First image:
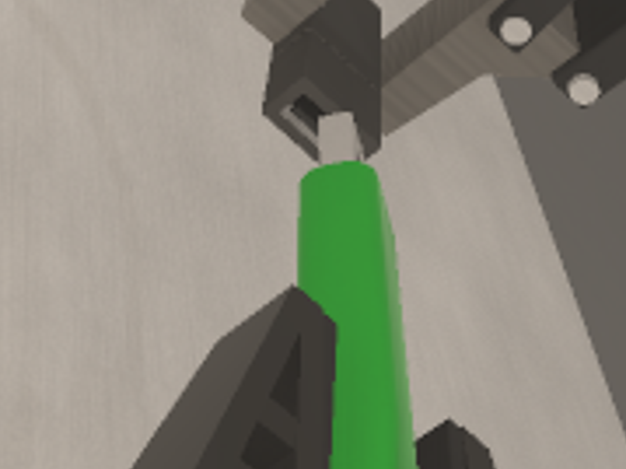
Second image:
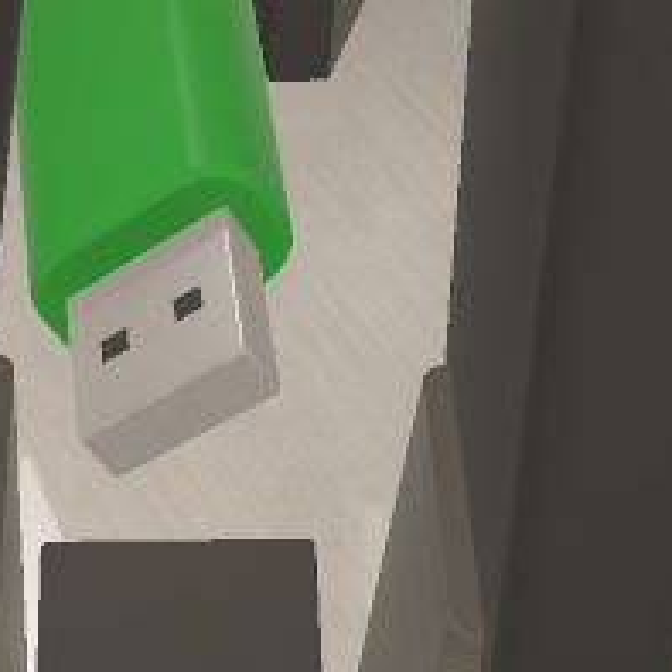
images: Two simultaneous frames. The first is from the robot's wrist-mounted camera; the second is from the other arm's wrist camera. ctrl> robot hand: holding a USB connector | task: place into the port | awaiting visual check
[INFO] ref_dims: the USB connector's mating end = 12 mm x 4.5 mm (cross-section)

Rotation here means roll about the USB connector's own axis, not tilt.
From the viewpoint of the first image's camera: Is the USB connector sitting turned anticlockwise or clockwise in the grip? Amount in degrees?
Clockwise, 31 deg
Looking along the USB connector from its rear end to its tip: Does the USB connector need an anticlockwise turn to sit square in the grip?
Yes
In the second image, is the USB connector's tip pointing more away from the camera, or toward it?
Toward
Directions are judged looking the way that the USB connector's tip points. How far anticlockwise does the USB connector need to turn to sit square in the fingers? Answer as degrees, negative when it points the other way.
31
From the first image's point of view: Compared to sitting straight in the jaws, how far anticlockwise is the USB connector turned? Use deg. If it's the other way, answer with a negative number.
-31
